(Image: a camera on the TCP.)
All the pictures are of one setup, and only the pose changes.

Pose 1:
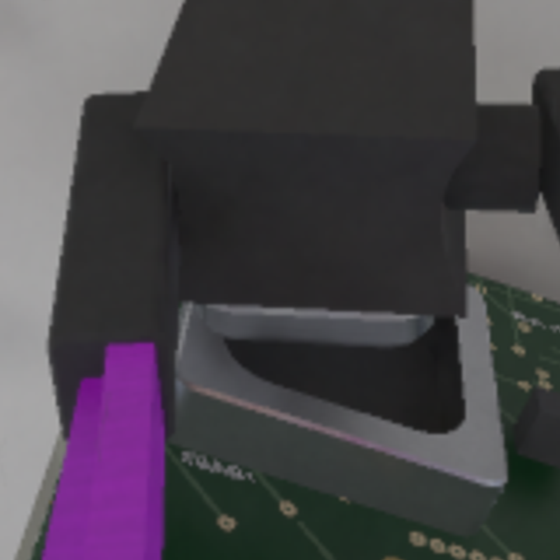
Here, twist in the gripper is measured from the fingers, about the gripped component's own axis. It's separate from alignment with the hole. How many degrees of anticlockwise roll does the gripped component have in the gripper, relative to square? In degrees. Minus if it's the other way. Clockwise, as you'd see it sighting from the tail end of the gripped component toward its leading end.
-10.0
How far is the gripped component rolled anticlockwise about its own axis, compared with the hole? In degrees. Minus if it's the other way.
-1.5
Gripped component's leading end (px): (321, 269)
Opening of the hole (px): (347, 328)
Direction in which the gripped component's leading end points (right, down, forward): [0.03, 0.85, 0.52]

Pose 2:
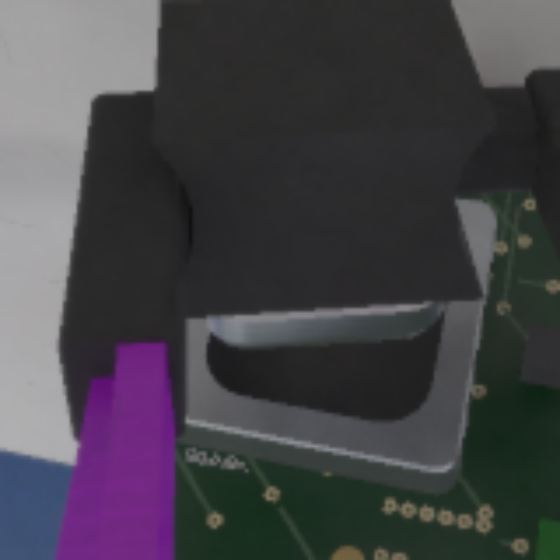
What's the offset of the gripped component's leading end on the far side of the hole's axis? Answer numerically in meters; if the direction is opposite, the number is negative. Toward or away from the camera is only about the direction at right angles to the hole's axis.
-0.004
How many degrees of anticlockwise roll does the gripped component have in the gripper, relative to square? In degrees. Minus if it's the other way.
0.0
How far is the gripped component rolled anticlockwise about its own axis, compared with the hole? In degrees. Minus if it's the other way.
18.3
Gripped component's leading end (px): (317, 269)
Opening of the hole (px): (331, 303)
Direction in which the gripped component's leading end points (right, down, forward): [0.03, 0.85, 0.52]

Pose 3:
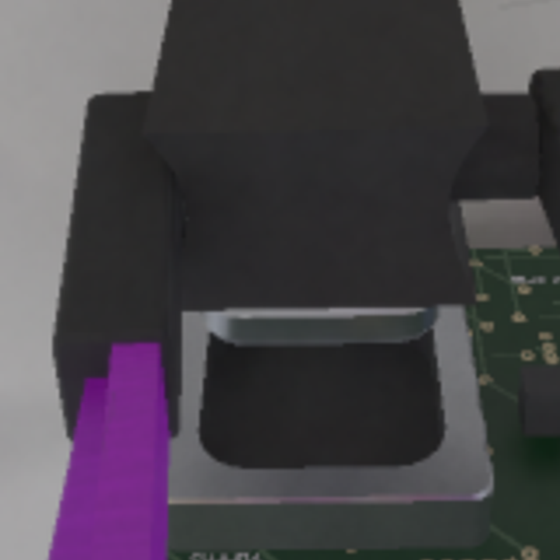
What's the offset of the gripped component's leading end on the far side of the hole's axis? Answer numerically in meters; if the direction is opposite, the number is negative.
0.000
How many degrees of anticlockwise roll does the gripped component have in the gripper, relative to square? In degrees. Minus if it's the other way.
-4.4
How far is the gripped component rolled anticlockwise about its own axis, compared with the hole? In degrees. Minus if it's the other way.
0.0
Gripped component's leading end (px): (320, 271)
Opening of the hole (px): (321, 377)
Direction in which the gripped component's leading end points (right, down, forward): [0.03, 0.86, 0.51]

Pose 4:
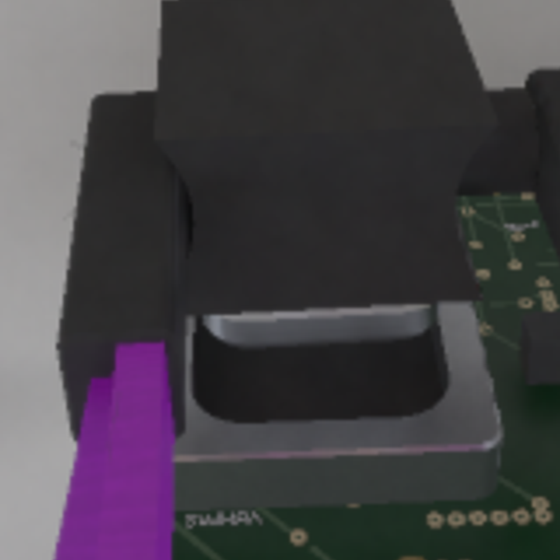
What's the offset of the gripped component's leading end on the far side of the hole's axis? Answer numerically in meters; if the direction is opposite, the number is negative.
0.002
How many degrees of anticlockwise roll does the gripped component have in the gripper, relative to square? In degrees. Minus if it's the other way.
0.0
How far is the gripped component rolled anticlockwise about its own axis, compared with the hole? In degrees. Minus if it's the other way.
2.1
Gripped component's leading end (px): (316, 270)
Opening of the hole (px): (316, 328)
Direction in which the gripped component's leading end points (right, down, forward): [0.02, 0.86, 0.52]

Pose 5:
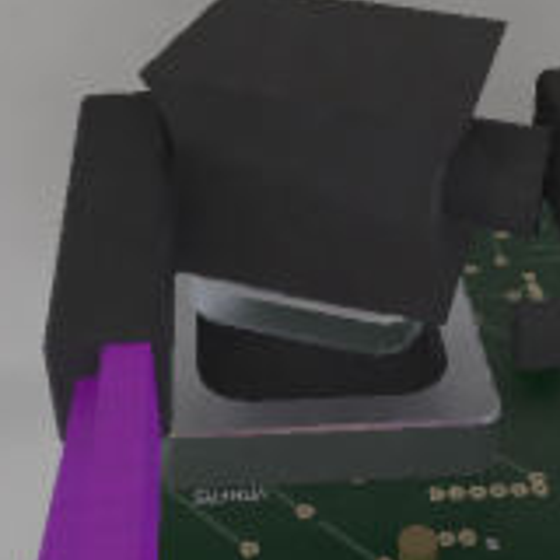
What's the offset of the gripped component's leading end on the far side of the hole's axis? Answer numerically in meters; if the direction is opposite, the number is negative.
-0.004
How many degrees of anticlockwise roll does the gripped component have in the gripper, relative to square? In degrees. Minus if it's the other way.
-19.6
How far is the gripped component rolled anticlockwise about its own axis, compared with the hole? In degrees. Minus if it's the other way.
-19.9
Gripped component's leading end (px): (320, 278)
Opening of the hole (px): (316, 315)
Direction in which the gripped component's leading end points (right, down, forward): [-0.05, 0.91, 0.41]

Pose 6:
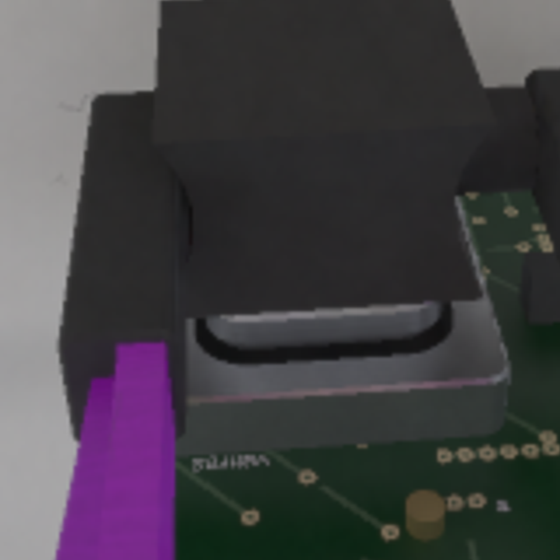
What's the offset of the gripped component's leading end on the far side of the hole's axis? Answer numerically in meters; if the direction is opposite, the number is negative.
0.000
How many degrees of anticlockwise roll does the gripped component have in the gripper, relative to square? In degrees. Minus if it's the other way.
0.0
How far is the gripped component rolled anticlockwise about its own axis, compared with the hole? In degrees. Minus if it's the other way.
0.0
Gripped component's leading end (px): (317, 269)
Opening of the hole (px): (317, 273)
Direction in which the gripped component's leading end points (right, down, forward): [0.03, 0.85, 0.52]

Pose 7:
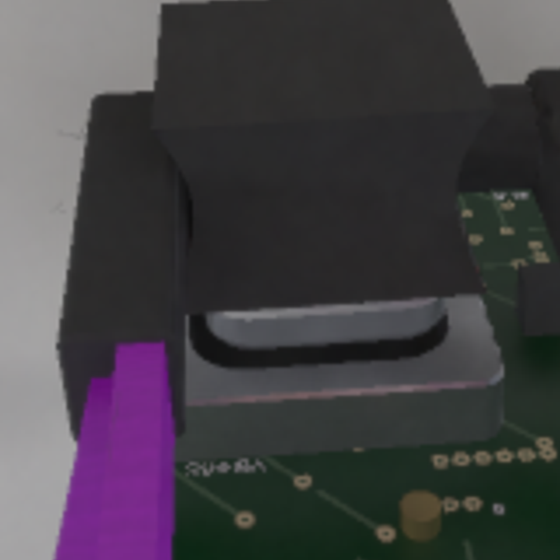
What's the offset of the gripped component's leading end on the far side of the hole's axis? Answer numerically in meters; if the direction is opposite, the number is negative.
-0.001
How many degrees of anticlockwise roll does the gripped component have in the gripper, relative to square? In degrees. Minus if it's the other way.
0.0
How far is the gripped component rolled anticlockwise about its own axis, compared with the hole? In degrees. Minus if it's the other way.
0.0
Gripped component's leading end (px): (319, 274)
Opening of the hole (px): (313, 283)
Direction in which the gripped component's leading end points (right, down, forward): [0.04, 0.88, 0.46]

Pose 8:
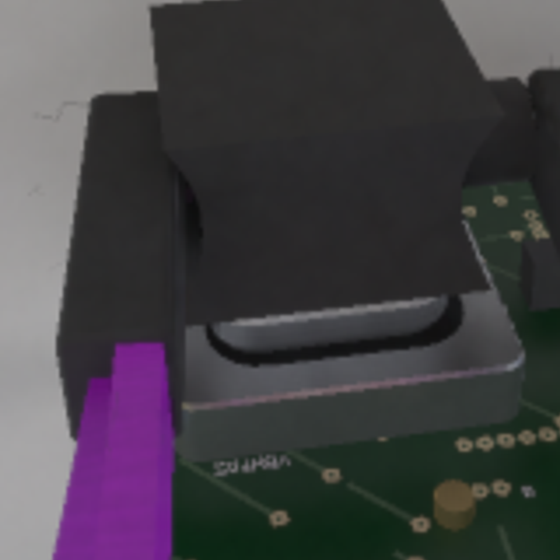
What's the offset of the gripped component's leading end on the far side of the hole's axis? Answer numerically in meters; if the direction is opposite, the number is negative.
0.000
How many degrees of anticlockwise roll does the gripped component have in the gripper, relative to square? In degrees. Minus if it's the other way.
4.6
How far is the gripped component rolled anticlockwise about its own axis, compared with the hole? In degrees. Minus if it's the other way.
0.0
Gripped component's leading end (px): (317, 269)
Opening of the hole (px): (323, 270)
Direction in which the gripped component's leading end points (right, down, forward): [0.03, 0.85, 0.52]
